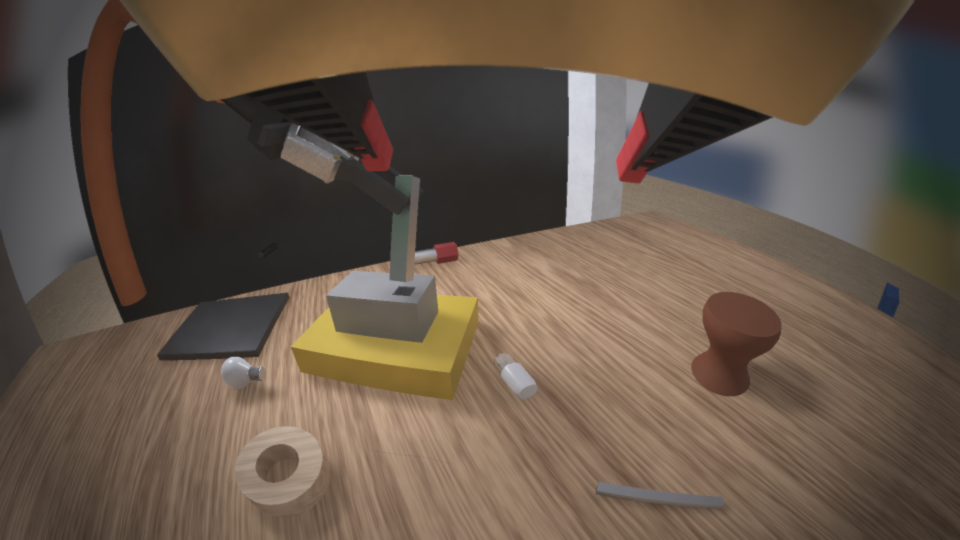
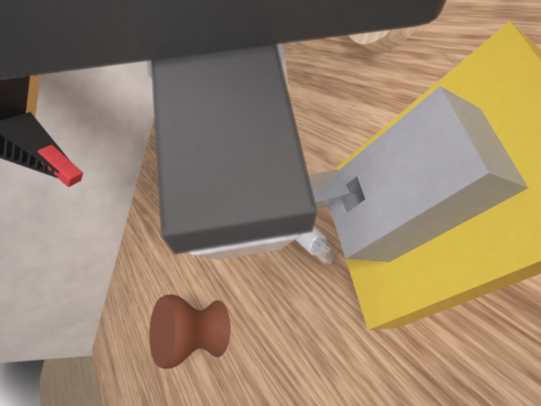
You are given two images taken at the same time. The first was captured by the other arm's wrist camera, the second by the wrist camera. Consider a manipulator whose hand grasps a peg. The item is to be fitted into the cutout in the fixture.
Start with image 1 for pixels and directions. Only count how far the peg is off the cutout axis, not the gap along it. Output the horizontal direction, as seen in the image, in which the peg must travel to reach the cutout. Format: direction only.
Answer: right
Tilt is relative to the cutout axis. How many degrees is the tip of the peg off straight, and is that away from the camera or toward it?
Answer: 16.4°, toward the camera
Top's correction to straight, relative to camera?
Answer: 16.4° toward the camera.
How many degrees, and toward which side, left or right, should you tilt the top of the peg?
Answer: 10.5 degrees, left
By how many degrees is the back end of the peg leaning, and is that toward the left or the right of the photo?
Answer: 10.5°, toward the right.
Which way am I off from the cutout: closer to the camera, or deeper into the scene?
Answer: Closer to the camera.
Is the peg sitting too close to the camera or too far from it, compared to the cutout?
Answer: Too close
